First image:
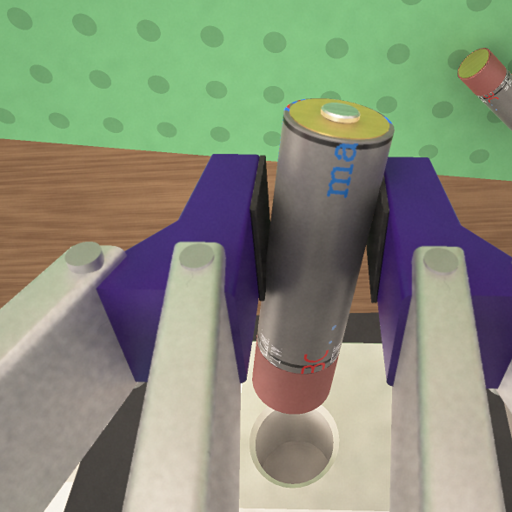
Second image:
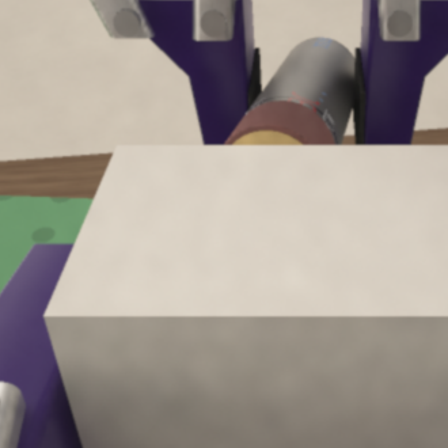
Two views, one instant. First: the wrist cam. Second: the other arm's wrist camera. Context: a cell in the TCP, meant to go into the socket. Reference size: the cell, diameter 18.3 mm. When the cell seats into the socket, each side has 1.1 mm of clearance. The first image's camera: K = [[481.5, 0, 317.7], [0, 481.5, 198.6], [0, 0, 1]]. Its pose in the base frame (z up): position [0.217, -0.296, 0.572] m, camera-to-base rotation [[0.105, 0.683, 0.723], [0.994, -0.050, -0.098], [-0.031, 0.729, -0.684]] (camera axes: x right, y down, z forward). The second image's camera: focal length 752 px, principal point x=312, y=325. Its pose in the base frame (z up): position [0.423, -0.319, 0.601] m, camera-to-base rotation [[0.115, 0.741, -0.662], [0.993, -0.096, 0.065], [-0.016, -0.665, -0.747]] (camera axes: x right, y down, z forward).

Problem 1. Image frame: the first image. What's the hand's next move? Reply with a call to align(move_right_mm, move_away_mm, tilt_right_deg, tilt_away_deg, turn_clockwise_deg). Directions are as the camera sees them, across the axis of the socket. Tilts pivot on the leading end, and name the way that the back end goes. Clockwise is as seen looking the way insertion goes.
align(0.1, -2.2, -8, -7, 0)

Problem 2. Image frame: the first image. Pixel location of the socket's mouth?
x=294, y=439

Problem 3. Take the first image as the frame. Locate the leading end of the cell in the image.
x=291, y=379

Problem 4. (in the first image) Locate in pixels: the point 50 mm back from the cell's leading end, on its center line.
x=325, y=195

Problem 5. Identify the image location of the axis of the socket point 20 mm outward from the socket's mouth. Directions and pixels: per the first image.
x=292, y=398

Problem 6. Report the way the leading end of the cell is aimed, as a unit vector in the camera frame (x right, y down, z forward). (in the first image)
[-0.15, 0.85, 0.51]

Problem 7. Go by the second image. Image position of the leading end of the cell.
x=270, y=181

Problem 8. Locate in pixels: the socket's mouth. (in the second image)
x=263, y=259

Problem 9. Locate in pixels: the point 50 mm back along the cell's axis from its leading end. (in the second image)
x=312, y=96

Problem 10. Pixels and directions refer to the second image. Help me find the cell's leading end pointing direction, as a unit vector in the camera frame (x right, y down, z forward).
[-0.13, 0.53, -0.84]

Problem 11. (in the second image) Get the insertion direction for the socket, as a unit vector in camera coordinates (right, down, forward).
[0.00, 0.65, -0.76]

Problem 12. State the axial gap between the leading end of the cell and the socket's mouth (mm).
25 mm

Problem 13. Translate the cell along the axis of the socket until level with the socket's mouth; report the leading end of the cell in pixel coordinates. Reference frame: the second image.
x=262, y=272

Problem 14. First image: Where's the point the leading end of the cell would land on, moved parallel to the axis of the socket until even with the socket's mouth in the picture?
x=293, y=430

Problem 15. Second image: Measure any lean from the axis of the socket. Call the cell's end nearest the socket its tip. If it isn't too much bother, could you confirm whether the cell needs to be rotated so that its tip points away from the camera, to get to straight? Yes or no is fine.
Yes

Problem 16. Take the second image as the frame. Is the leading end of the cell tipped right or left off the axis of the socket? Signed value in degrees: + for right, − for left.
-9

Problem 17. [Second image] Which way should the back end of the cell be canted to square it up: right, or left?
It should be canted left.

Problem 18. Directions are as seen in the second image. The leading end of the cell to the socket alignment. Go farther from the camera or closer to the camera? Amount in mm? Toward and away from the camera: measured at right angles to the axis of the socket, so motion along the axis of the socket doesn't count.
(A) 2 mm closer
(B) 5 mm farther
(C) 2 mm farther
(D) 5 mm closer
A
